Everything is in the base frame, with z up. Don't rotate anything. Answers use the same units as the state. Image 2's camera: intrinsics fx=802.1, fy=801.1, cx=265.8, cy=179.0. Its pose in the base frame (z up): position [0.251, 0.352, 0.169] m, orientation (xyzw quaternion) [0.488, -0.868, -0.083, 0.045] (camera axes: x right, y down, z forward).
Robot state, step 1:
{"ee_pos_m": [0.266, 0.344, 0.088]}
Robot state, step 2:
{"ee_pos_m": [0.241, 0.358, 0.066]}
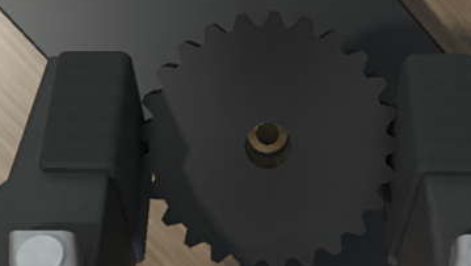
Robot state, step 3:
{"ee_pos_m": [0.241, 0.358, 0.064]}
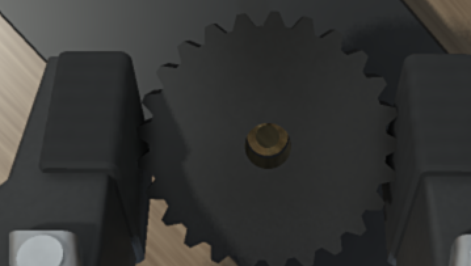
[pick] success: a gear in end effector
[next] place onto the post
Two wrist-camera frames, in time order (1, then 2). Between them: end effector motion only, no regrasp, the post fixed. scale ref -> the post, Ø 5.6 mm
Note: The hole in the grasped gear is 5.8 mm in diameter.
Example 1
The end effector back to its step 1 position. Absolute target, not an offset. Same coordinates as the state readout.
[0.266, 0.344, 0.088]
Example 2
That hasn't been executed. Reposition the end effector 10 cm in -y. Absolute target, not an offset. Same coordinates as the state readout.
[0.241, 0.258, 0.064]
